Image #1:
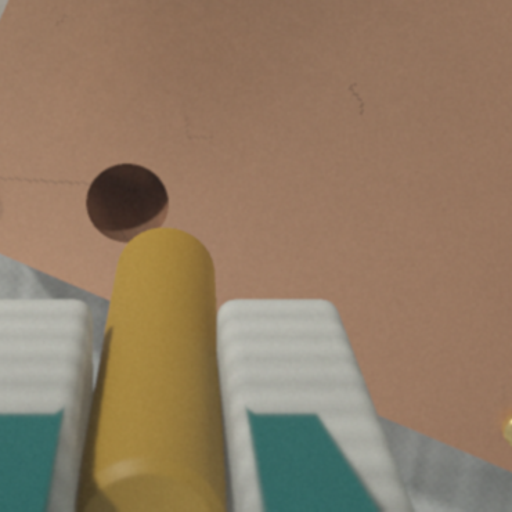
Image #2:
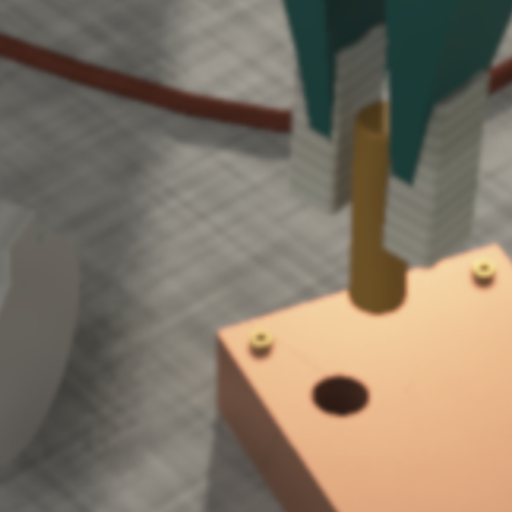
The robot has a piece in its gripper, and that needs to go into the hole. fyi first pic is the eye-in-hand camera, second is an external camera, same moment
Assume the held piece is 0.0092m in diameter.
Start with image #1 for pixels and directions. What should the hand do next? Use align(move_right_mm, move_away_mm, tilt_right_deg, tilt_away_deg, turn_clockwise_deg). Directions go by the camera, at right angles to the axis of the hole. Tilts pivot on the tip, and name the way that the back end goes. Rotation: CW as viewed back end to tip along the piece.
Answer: align(-4.5, 2.4, 1, 0, 0)
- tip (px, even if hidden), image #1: (165, 272)
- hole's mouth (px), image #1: (127, 203)
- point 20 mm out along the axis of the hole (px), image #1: (118, 279)
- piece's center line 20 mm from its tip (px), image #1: (157, 389)
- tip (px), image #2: (377, 298)
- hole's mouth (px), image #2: (340, 395)
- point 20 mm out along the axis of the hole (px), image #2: (345, 305)
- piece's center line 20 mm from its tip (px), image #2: (382, 199)
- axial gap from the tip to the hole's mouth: 22.9 mm
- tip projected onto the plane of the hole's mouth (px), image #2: (370, 402)
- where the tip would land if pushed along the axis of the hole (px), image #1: (167, 186)
